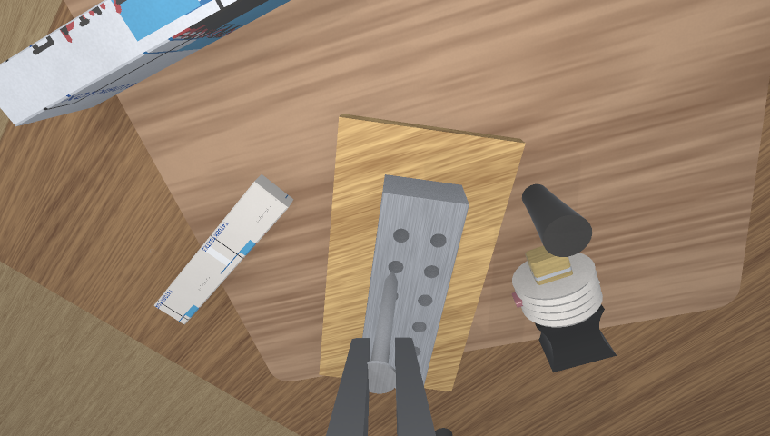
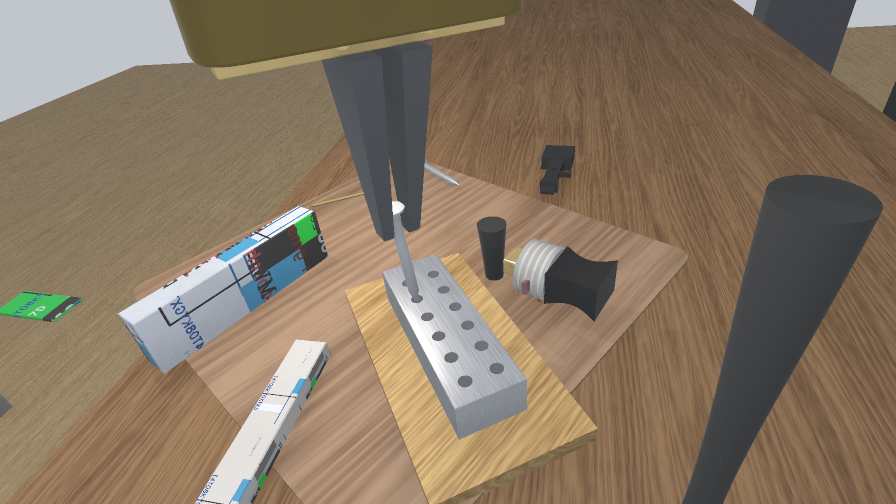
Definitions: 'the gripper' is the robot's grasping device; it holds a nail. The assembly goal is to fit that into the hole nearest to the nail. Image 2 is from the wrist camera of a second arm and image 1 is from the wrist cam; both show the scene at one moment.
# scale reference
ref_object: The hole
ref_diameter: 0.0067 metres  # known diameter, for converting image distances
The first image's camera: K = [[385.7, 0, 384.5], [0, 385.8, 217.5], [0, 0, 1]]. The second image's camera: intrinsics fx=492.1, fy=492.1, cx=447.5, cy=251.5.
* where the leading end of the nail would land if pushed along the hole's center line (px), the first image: (392, 271)
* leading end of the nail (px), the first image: (392, 271)
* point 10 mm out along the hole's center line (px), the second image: (414, 284)
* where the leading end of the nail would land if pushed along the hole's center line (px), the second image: (416, 302)
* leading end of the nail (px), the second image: (416, 301)
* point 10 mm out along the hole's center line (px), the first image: (395, 280)
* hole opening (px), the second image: (417, 299)
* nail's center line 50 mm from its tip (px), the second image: (396, 225)
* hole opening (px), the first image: (395, 267)

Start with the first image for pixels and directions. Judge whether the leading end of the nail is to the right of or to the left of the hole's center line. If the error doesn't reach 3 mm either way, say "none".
none

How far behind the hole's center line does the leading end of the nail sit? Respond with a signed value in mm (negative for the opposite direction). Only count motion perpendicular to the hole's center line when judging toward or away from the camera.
2.3
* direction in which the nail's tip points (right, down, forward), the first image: [0.10, -0.41, 0.91]
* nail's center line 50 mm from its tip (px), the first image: (380, 355)

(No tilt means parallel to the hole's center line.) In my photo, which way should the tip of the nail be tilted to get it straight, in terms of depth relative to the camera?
Toward the camera

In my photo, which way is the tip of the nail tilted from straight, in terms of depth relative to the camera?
Away from the camera

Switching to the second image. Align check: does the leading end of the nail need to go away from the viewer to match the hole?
yes

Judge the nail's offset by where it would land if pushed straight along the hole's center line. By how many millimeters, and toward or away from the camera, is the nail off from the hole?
2.5 mm toward the camera.
